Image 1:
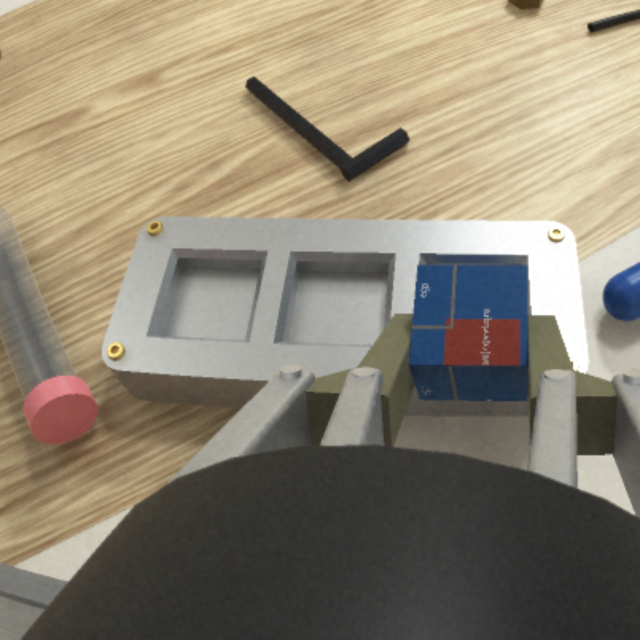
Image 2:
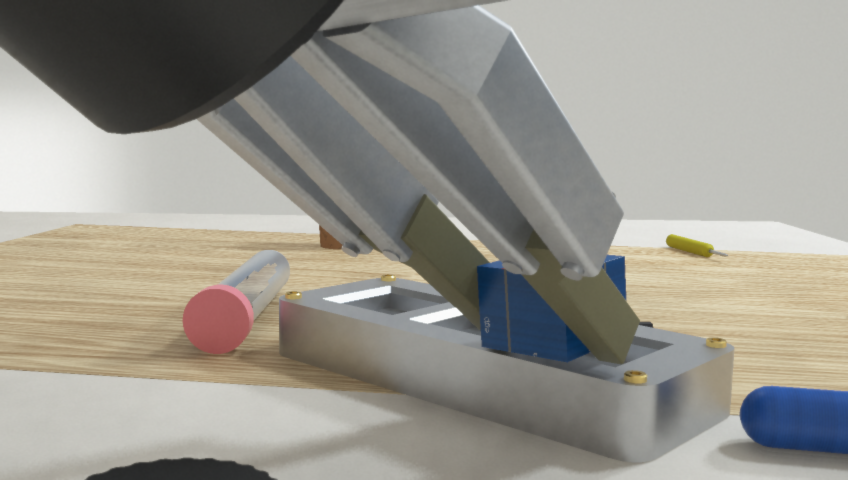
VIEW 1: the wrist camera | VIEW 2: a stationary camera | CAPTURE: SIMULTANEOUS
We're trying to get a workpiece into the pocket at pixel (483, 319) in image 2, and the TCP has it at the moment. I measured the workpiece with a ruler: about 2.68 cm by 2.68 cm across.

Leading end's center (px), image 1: (474, 353)
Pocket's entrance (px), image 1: (336, 297)
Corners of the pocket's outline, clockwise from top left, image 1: (295, 256), (388, 258), (381, 341), (281, 337)
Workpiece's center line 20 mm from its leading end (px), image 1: (470, 315)
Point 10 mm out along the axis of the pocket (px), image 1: (331, 276)
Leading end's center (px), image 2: (554, 341)
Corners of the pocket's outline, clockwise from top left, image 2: (418, 319), (476, 305), (547, 319), (491, 336)
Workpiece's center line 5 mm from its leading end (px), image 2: (553, 322)
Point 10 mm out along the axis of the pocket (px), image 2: (484, 287)
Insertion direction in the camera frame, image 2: [-0.02, 0.99, 0.13]
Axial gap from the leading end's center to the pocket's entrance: 4.2 mm
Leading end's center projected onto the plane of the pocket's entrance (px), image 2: (554, 357)
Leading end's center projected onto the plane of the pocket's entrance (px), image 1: (474, 360)
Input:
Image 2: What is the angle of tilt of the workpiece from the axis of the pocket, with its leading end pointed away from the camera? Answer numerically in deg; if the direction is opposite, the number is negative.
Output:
+1
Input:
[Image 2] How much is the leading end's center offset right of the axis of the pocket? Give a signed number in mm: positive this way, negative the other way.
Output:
+20.1
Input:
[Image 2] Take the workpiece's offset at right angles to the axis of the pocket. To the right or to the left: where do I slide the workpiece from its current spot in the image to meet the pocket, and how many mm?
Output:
To the left, 20.1 mm
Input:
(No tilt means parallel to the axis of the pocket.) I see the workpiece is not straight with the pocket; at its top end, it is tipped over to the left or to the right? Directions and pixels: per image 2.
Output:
It is tipped to the left.
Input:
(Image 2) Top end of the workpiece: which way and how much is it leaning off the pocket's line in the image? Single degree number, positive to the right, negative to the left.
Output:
-5°
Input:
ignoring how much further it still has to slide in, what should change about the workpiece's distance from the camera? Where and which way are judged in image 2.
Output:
make it farther
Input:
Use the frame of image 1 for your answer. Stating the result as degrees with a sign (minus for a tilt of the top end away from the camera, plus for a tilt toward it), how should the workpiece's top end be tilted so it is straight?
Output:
-3°
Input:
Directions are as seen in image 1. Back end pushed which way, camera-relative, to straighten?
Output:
Away from the camera.
